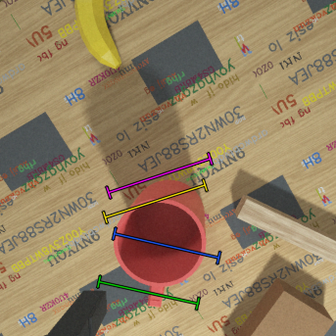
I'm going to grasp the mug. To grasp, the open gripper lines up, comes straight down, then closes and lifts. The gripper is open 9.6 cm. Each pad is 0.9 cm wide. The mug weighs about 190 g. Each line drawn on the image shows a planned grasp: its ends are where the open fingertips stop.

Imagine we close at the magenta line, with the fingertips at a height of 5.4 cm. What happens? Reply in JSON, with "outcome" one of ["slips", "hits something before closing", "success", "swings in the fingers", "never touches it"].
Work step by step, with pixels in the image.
Open fingertips: [108, 192] and [210, 158]
Way in: clear.
Between the pads: nothing. They close 0.8 cm to the side of it.
Answer: {"outcome": "never touches it"}
